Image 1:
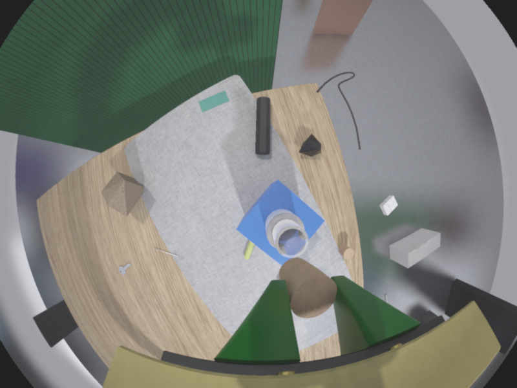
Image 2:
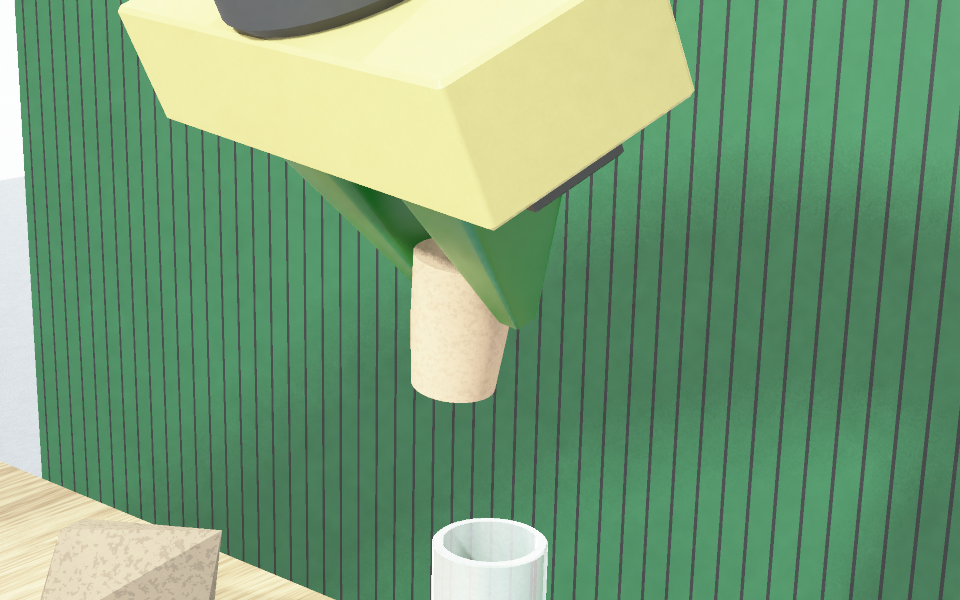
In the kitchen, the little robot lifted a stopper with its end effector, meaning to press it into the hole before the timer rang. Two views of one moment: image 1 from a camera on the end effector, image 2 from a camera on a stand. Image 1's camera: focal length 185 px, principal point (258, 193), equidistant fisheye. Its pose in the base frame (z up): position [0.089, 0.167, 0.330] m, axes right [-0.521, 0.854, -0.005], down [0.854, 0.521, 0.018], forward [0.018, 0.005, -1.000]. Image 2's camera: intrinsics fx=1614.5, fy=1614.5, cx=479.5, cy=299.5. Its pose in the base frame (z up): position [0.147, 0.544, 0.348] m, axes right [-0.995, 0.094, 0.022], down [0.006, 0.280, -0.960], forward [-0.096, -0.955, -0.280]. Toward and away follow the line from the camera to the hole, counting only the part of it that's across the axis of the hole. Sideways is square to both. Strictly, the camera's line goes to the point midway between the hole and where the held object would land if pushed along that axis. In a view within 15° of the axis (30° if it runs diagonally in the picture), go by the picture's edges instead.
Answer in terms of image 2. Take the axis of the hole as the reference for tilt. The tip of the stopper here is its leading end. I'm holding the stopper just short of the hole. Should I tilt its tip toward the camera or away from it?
Toward the camera.
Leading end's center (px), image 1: (294, 271)
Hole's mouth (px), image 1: (292, 242)
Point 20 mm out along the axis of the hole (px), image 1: (297, 250)
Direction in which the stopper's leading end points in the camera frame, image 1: [-0.13, -0.02, 0.99]
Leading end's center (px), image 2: (453, 384)
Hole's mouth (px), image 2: (490, 541)
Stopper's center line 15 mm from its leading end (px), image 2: (459, 321)
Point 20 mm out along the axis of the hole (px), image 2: (492, 458)
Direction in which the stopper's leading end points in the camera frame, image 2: [-0.10, 0.92, 0.38]
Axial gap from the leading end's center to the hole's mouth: 37.7 mm
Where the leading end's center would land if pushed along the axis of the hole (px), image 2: (450, 541)
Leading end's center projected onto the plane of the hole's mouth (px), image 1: (285, 251)
